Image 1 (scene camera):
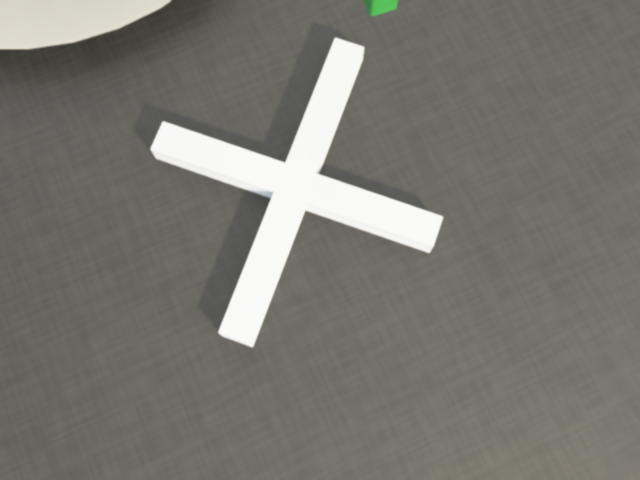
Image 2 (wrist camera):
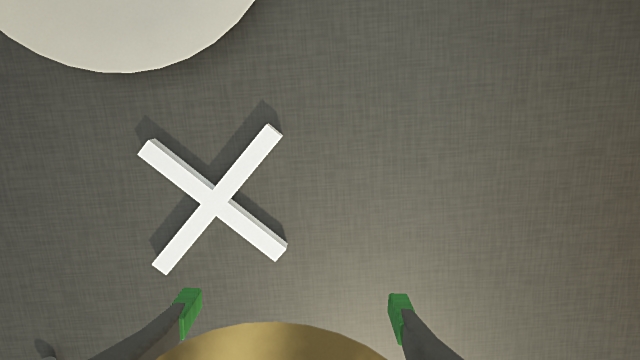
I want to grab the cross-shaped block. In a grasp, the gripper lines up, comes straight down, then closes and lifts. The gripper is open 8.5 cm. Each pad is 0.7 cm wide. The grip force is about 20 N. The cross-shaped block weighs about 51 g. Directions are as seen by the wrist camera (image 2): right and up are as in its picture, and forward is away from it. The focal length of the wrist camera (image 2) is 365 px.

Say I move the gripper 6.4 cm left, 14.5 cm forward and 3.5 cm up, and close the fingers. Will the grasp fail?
No

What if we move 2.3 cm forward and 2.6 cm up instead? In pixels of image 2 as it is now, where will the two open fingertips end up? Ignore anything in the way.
(216, 233) and (379, 237)

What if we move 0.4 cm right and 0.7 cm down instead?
(212, 313) and (397, 318)
